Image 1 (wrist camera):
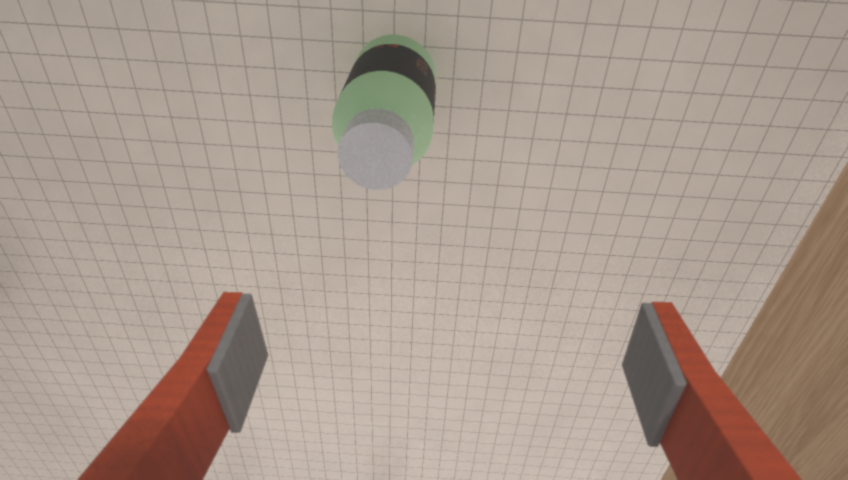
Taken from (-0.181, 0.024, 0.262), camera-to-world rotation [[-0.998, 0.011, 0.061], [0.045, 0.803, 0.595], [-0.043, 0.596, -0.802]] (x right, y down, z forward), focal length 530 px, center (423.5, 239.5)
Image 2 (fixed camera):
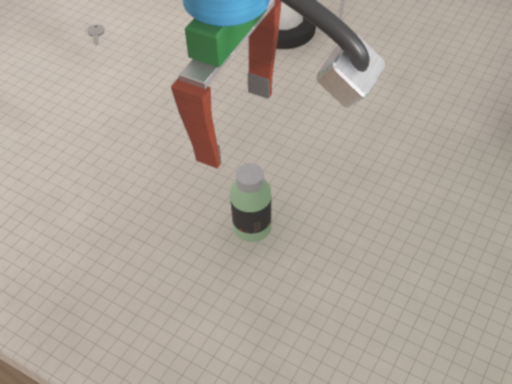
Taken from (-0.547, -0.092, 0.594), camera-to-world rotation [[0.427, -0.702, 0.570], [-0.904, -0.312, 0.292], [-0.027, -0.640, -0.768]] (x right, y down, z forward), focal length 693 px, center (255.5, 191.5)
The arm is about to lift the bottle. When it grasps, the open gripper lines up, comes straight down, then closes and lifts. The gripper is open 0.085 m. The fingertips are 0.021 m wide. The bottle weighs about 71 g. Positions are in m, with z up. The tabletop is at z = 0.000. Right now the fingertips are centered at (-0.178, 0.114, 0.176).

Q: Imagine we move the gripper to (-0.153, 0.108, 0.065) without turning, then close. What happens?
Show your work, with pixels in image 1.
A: Open fingertips: (276, 110) and (491, 112)
Their height above the table: 0.065 m
Way in: clear.
The fingers overlap it by 0.021 m from their tips.
Width at the pads: 0.034 m
Once gripped, the pads press on it about 30° from head-on.
Weight: about 71 g
Center of mass: (387, 107), 0.007 m horizontally from the middle of where it's gripped
The pads can hold that.
Answer: It's held firmly, and lifts cleanly.

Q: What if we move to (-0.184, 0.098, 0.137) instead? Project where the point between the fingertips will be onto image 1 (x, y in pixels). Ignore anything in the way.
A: (468, 184)

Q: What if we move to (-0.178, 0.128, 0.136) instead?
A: (446, 265)

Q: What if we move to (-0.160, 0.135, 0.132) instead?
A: (393, 276)

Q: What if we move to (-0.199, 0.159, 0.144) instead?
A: (514, 357)
